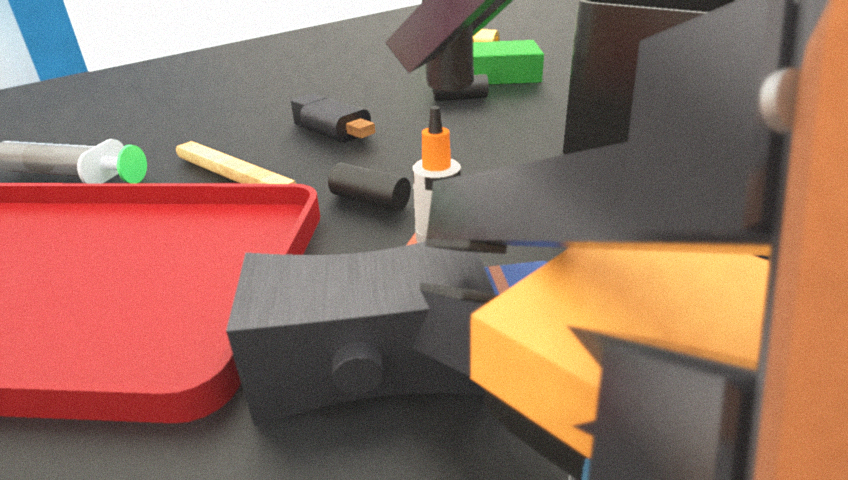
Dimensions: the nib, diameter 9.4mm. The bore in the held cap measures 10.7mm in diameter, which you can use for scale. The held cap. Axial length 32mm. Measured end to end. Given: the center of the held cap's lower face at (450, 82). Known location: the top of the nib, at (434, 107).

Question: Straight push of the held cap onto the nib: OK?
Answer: No. Swing the held cap's back end 4.0° away from the camera, pivoting on its lower end. Move the held cap 4.7 mm left and 4.5 mm away from the camera. Then slide it straight on.
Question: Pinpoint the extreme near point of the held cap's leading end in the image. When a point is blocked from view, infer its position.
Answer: (450, 91)
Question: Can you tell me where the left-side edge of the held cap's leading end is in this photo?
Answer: (426, 83)
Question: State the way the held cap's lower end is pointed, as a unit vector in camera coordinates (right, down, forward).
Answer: [0.07, 0.80, 0.59]
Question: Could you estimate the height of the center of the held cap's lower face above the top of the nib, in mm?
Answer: 8.7 mm
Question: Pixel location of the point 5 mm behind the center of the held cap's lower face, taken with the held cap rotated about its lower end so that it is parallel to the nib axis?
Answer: (449, 64)
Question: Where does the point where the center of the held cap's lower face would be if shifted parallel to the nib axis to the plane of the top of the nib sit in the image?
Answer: (450, 112)
